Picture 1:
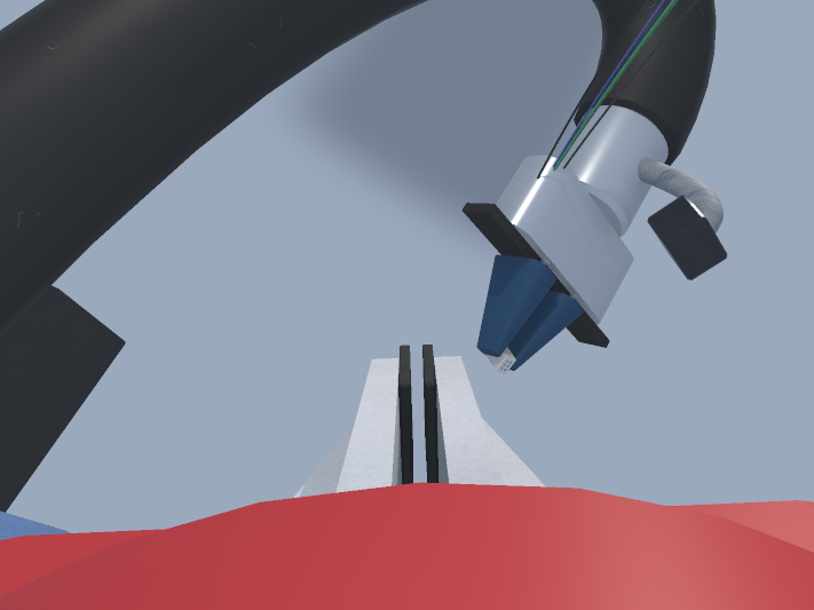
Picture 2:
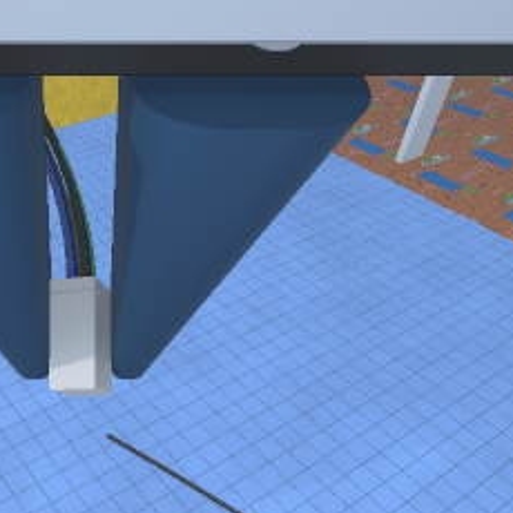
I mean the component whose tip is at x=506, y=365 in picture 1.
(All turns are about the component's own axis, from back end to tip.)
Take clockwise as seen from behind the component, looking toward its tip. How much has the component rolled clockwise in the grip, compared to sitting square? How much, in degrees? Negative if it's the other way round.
18
